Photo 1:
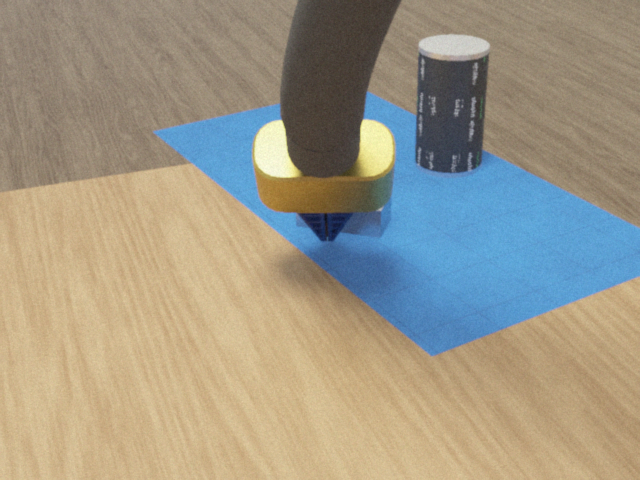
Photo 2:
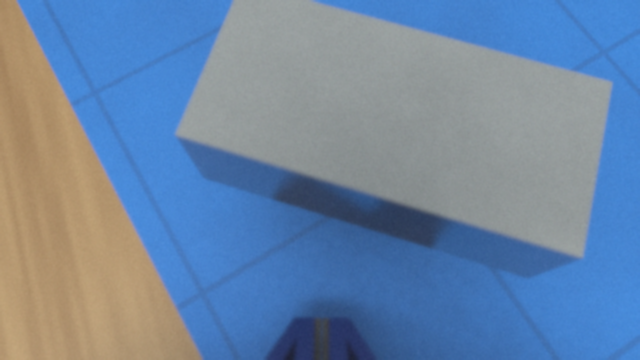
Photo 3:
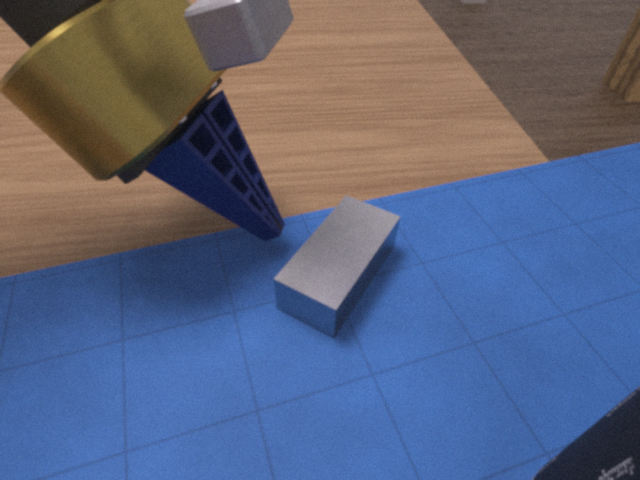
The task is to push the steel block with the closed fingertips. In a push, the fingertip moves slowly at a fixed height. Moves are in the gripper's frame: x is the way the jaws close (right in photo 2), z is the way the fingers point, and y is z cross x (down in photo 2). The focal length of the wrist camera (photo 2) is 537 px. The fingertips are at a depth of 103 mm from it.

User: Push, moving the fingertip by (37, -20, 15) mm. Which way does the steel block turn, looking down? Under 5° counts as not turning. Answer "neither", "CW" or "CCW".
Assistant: CCW

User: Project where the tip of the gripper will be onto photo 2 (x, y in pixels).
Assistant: (502, 222)

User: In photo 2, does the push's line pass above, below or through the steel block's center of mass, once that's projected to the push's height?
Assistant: Below it

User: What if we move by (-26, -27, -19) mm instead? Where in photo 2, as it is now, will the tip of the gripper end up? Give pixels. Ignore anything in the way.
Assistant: (143, 260)

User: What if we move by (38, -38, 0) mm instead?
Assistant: (549, 157)
